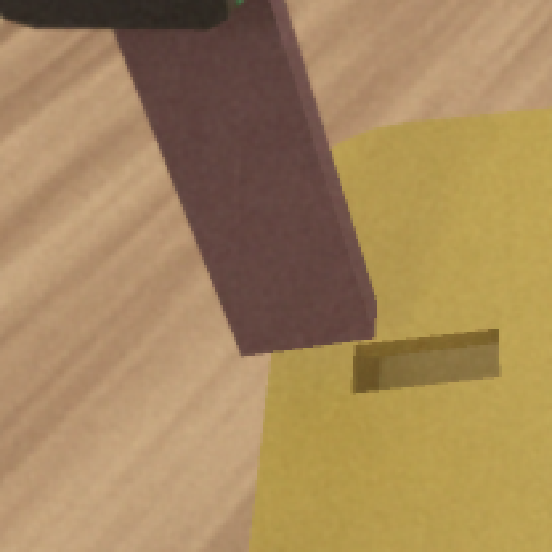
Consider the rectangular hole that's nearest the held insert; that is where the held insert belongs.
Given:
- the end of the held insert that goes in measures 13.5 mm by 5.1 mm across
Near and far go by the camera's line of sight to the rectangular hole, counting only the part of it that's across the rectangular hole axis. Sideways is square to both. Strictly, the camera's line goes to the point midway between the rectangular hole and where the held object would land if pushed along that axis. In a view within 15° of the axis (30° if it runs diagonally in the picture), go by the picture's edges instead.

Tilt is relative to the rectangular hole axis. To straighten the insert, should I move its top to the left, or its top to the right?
Top to the right
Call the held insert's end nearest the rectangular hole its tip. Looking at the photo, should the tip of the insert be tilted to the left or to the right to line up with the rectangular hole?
To the left.
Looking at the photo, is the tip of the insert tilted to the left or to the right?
To the right.
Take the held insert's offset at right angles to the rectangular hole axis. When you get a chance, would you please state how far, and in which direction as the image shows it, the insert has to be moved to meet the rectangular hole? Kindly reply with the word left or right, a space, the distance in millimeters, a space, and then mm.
right 10.5 mm
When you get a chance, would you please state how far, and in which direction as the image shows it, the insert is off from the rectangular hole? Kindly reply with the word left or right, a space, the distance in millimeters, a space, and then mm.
left 10.5 mm
